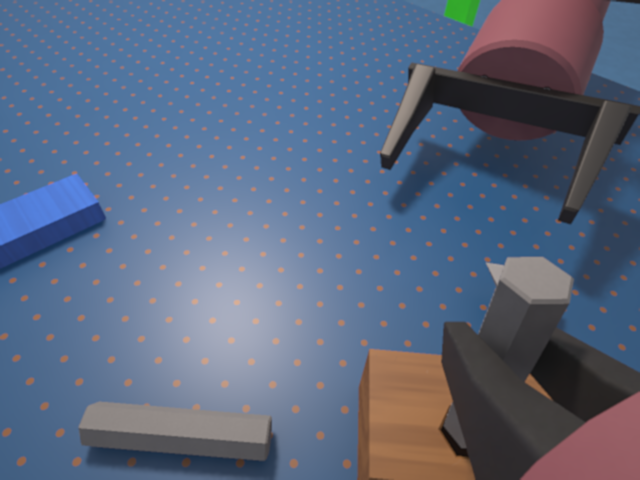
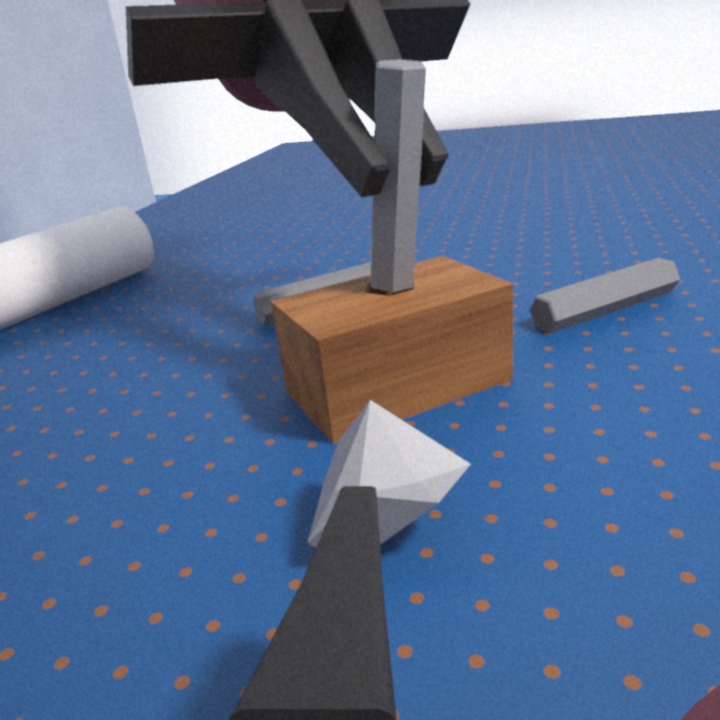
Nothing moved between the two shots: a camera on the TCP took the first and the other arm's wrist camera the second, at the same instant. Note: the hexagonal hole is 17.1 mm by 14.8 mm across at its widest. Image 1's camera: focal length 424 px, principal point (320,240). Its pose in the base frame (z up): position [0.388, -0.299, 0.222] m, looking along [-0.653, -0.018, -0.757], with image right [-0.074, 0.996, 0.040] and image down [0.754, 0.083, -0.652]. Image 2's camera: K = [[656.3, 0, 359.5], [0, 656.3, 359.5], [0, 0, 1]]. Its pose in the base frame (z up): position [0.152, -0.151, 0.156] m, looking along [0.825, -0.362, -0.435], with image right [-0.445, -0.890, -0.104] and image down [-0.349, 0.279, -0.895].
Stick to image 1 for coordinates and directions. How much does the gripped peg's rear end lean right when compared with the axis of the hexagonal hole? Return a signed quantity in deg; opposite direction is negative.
-3
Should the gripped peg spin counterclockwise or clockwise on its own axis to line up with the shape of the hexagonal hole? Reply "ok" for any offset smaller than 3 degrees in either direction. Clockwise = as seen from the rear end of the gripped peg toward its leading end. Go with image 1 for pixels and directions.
clockwise
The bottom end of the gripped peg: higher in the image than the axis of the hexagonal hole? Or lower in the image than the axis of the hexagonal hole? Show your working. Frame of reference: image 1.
Leading end at (468,426), hexagonal hole at (467,431)
Gap along the axis ≈ 1.3 mm
Pushed straight in, it lands at (466,427)
Its miss has a component of 4.2 px up in the image
Scale that way ≈ 3.31 px/mm
Offset = 4.2 / 3.31 = 1.3 mm
Answer: higher
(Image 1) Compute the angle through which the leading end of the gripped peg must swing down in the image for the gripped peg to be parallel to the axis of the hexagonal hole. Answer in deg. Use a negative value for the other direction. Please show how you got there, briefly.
Leading end at (468,426)
50 mm back along its center line: (512,331)
If it were straight, that would be at (533,358)
The difference has a component of 29.9 px up in the image
At about 4.05 px/mm, that's 29.9 / 4.05 = 7.4 mm
Its rear end leans asin(7.4 / 50) = 9° that way, so its leading end points down in the image
Answer: -9
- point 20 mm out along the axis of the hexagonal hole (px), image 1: (488,410)
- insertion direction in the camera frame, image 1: [-0.04, 0.65, 0.76]
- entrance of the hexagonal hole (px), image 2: (389,286)
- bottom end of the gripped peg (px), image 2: (391,283)
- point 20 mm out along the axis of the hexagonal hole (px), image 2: (384,229)
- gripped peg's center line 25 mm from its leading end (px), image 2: (394,212)
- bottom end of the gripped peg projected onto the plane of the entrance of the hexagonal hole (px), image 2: (391,287)
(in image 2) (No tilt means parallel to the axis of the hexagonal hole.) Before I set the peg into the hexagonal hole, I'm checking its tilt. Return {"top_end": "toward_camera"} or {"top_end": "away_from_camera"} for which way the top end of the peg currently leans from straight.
{"top_end": "toward_camera"}
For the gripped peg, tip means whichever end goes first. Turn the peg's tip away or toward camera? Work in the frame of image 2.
toward
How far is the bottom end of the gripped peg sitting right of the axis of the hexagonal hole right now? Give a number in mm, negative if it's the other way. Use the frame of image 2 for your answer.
0.5
